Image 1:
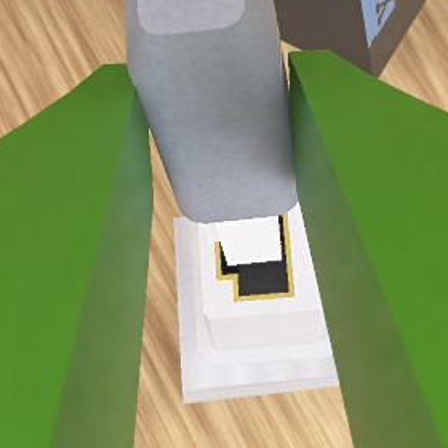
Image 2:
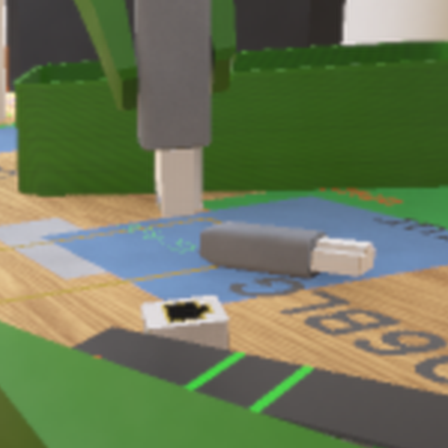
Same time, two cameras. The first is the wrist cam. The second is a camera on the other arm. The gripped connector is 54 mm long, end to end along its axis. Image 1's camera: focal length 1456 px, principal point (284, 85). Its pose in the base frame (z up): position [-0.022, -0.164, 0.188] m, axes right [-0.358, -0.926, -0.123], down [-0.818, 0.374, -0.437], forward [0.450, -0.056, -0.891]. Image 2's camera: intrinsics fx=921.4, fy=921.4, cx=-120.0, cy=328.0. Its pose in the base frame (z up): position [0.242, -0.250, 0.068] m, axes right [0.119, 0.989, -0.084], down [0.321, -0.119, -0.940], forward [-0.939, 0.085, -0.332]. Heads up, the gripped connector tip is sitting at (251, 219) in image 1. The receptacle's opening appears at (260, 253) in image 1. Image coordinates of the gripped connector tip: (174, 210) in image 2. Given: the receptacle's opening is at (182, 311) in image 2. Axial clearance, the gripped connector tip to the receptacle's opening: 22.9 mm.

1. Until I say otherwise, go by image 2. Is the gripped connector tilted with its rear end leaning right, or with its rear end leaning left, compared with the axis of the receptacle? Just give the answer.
right
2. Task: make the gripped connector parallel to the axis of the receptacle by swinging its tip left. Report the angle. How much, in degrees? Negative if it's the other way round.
-4
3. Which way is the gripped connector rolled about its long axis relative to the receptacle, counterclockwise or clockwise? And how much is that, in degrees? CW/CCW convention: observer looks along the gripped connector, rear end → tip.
0 degrees
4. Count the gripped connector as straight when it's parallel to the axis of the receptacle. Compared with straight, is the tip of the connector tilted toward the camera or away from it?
The tip is tilted 2° away from the camera.
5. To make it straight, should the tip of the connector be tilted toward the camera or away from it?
The tip should be tilted 2° toward the camera.
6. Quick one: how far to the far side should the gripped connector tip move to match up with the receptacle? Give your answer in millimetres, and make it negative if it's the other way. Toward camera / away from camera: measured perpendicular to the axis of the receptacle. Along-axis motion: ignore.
-3.9
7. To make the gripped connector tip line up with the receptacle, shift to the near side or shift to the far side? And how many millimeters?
3.9 mm to the near side
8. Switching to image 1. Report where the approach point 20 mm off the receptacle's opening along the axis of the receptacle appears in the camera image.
(255, 199)
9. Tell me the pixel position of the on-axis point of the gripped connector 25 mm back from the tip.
(227, 128)
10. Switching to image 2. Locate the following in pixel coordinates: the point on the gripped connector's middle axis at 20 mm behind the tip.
(173, 120)
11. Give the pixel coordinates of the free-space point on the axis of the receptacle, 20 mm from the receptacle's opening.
(175, 226)
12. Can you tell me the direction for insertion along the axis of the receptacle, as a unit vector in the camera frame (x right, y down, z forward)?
[0.19, 0.93, 0.31]
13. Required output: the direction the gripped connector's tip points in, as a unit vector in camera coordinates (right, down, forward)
[0.13, 0.92, 0.36]
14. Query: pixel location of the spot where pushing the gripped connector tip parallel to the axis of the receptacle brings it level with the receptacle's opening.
(183, 305)
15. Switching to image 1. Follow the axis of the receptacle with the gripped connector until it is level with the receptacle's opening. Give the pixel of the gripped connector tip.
(258, 280)
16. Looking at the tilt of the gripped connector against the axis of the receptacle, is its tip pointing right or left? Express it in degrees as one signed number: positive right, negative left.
4
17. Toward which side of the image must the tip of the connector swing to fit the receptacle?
Left
